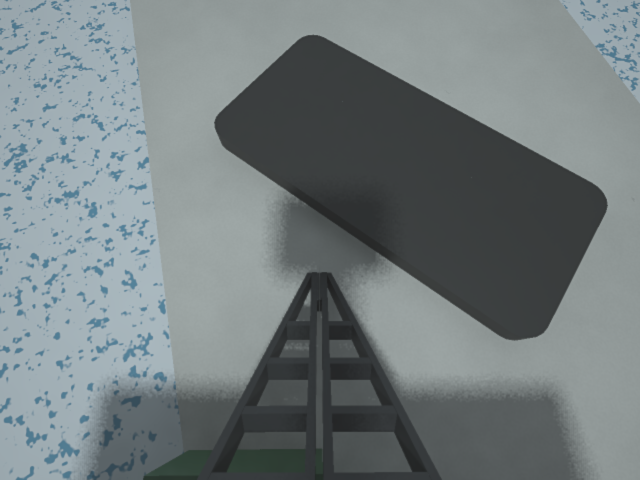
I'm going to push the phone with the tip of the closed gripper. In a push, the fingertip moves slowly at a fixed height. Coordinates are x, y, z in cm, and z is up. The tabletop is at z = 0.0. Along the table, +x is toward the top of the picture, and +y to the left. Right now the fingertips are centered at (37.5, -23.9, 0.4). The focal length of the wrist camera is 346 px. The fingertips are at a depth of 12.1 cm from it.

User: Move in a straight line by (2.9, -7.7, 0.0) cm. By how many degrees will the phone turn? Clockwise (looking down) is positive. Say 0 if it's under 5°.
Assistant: -32

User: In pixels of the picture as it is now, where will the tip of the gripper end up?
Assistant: (522, 203)

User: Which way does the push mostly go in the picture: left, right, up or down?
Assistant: right

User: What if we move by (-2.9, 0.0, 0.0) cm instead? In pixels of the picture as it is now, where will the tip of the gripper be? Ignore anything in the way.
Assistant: (319, 367)

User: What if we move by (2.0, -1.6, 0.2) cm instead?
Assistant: (362, 224)

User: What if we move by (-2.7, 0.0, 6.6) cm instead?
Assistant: (319, 344)

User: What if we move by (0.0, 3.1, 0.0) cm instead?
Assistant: (230, 277)
